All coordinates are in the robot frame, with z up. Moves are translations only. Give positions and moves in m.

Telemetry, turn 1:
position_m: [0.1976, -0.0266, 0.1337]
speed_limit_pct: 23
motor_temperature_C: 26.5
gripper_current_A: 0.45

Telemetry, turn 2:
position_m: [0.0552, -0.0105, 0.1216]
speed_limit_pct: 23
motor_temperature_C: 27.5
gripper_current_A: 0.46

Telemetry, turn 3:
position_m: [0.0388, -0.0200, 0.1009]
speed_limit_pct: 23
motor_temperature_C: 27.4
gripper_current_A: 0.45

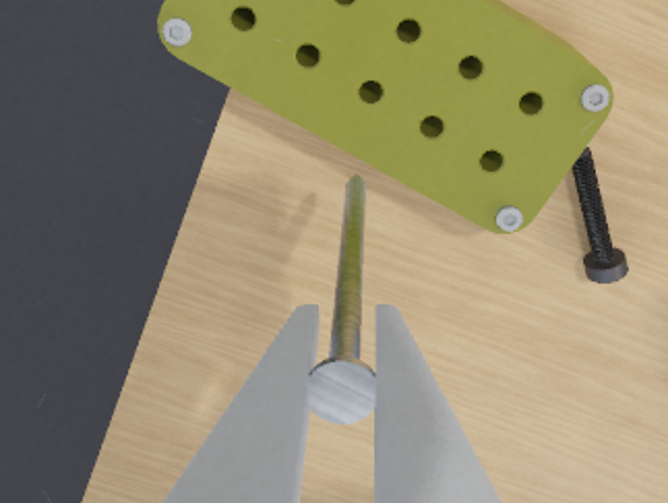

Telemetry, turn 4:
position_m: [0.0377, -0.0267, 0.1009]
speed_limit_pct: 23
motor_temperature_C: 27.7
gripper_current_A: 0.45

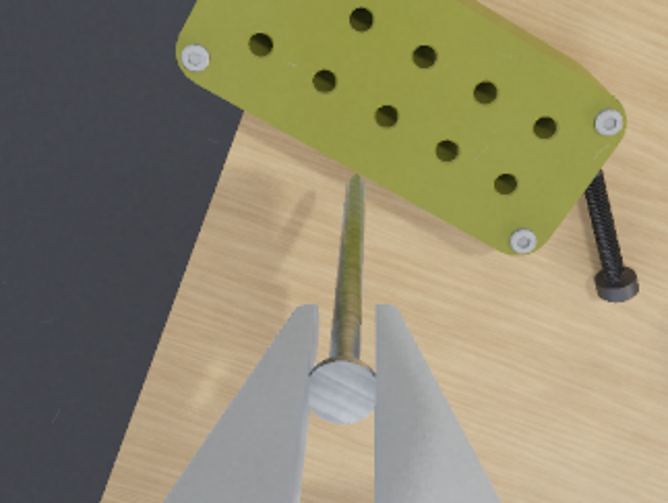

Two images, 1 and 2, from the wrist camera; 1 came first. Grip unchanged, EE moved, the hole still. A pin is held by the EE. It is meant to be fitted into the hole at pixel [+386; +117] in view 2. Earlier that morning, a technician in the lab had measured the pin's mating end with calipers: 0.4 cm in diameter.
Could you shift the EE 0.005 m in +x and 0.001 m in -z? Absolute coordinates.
[0.0427, -0.0267, 0.0999]
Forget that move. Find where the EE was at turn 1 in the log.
[0.1976, -0.0266, 0.1337]
